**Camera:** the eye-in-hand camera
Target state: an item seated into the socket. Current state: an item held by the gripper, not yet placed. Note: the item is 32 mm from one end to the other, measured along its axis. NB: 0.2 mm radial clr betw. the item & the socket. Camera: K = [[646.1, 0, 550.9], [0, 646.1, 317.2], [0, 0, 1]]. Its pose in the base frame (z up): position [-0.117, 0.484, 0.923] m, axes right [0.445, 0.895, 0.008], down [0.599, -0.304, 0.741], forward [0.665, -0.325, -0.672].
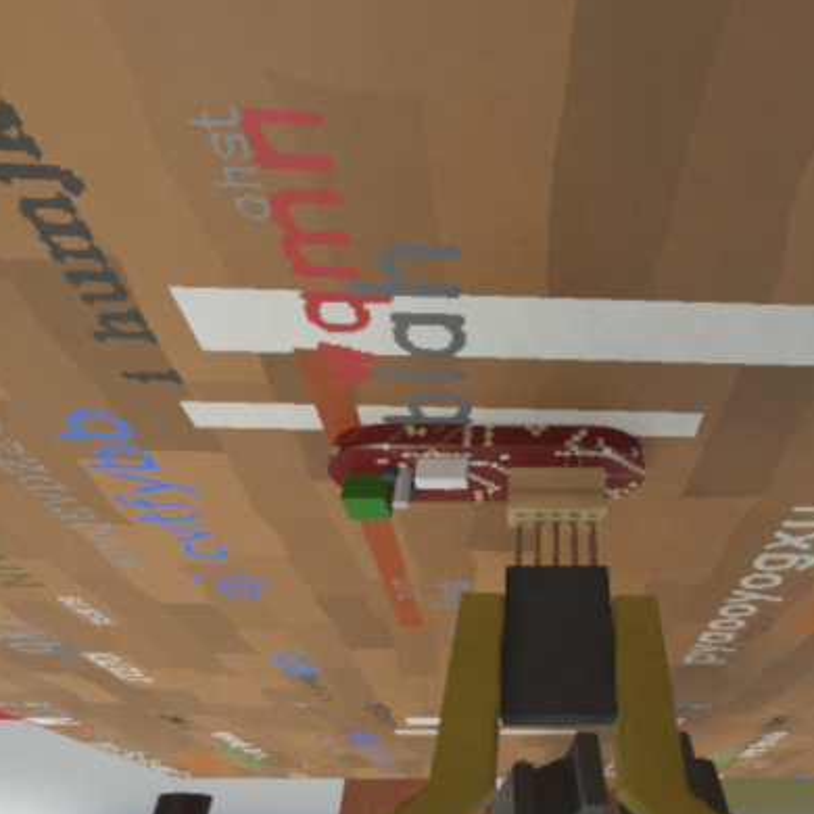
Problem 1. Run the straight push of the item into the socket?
Yes. It's lined up and straight, so push it straight in.
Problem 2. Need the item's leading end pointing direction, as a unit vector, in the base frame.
[0.00, 0.00, -1.00]
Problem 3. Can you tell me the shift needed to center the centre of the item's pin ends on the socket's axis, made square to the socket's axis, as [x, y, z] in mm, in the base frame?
[0.1, 0.2, 0.0]
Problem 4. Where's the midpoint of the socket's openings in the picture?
(556, 520)
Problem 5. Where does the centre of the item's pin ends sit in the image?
(555, 531)
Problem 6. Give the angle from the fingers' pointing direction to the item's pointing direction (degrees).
1 degree
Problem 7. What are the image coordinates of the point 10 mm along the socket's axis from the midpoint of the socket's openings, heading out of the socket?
(557, 571)
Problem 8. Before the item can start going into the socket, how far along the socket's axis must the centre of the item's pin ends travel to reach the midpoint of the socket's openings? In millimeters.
2.3 mm
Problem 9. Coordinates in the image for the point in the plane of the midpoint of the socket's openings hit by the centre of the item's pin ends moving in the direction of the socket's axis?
(555, 520)
